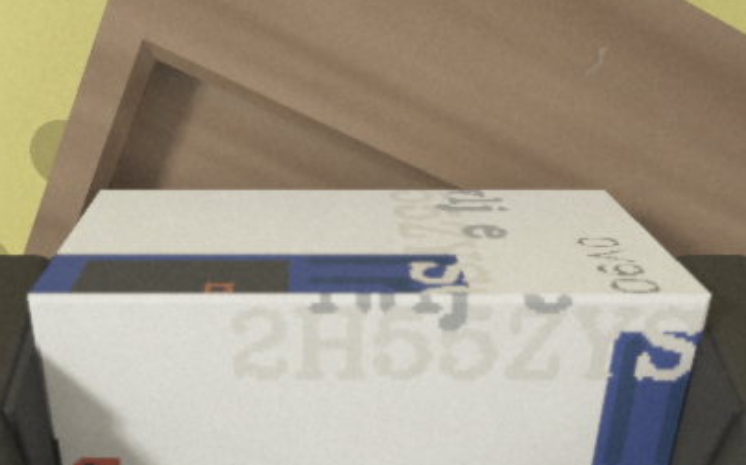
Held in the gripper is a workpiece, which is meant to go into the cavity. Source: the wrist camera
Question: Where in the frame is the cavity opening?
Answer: (334, 253)

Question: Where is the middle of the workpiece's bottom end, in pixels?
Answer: (349, 284)

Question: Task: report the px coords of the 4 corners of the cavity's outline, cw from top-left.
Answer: (153, 61), (580, 261), (481, 409), (85, 246)

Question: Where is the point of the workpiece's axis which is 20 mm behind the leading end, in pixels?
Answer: (358, 358)

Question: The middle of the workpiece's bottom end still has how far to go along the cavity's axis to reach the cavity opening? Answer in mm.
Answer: 8 mm

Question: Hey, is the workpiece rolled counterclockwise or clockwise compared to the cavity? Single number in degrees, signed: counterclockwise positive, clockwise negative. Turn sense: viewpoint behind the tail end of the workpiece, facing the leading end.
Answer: 25

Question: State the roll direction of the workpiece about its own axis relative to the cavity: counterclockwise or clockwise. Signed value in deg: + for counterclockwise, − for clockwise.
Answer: 25

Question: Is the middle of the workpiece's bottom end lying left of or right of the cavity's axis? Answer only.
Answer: right

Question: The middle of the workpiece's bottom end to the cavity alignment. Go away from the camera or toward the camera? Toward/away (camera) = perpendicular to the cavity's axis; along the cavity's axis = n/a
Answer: toward

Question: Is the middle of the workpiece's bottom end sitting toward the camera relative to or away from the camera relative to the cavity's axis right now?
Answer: away
